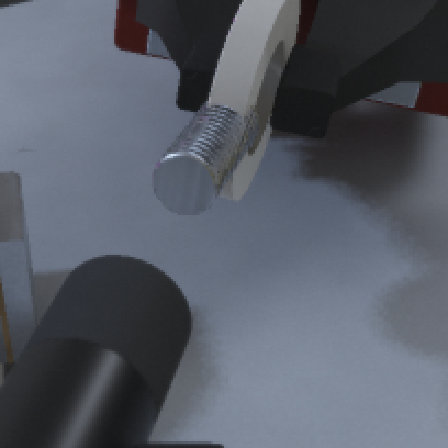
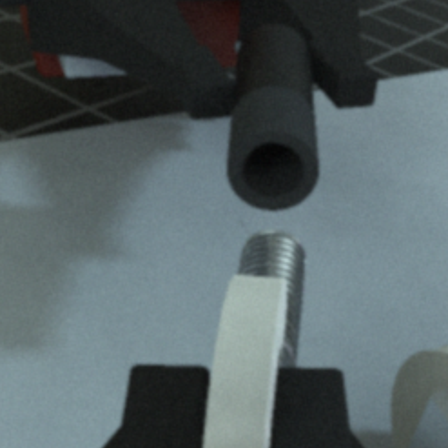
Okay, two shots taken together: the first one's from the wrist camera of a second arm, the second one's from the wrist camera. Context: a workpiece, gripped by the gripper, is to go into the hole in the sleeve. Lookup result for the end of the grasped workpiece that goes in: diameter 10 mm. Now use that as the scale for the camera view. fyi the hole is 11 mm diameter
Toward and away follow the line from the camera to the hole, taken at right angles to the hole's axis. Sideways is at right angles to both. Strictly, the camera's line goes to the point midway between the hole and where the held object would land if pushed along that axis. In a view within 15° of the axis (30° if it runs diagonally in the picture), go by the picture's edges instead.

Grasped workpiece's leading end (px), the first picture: (183, 185)
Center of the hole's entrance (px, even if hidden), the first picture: (125, 313)
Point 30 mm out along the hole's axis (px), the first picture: (181, 201)
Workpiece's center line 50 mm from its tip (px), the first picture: (270, 65)
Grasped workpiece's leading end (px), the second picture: (274, 255)
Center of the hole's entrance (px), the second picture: (272, 172)
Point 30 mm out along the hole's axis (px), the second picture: (272, 269)
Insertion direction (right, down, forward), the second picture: [0.00, -0.62, 0.78]
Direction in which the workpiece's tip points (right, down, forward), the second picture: [0.08, -0.61, 0.79]
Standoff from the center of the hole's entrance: 30 mm
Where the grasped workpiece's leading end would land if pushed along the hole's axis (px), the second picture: (274, 159)
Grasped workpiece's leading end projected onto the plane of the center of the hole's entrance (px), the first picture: (126, 295)
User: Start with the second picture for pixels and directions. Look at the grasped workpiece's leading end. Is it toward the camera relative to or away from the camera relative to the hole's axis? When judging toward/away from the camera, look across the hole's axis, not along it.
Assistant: Toward
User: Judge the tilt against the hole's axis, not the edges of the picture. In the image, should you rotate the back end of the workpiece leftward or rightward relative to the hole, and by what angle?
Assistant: Rightward, 5°
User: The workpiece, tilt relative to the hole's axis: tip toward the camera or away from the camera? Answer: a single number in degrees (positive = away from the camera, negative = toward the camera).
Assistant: 1
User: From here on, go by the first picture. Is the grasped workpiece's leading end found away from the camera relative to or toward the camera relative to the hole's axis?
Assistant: Toward
